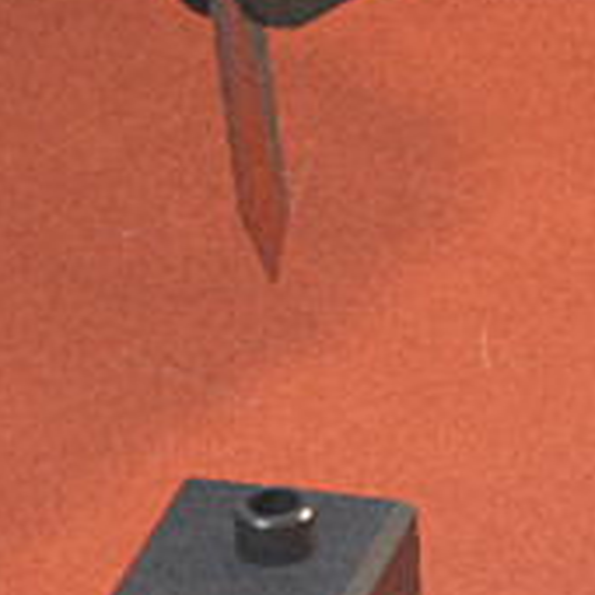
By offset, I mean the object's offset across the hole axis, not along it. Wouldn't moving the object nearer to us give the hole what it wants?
No

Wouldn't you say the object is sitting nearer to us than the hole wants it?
Yes

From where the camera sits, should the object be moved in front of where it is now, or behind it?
behind

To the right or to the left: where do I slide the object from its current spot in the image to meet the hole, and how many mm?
To the left, 1.3 mm

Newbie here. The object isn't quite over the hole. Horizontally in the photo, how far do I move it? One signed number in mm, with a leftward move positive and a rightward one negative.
+1.3 mm

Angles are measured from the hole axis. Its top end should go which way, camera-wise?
Toward the camera.

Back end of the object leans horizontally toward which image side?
Left

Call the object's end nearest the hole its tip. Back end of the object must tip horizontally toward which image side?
Right
